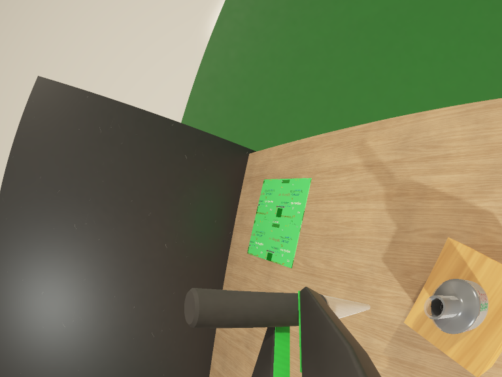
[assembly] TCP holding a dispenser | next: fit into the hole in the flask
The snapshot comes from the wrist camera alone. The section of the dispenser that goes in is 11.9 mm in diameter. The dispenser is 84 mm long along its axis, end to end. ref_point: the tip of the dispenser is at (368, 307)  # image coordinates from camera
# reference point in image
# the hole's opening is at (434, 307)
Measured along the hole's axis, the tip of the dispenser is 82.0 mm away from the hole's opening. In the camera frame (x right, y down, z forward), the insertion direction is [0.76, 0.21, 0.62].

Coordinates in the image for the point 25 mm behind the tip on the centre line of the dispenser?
(329, 308)
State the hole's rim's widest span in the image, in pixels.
19
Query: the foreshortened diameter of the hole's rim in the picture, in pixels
17
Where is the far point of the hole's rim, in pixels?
(426, 307)
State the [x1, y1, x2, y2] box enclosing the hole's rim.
[426, 297, 443, 316]
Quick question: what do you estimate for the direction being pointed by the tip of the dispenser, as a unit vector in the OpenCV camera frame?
[0.80, 0.16, 0.58]
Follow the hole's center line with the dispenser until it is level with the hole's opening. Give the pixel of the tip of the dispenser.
(438, 305)
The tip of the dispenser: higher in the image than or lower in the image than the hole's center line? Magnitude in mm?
1 mm higher
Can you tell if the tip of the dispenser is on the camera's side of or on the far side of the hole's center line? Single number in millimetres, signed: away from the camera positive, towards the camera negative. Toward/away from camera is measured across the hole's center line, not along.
-3
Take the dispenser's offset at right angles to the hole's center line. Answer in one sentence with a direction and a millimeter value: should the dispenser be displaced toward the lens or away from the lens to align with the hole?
It should be displaced 3 mm away from the lens.
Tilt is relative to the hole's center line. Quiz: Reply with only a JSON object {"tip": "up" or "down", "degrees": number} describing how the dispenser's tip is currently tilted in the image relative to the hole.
{"tip": "up", "degrees": 2}
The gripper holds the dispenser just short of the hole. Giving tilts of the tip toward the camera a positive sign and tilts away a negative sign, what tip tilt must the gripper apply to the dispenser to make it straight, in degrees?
-4°
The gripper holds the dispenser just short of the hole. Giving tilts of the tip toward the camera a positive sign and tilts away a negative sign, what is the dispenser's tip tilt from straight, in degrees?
+4°
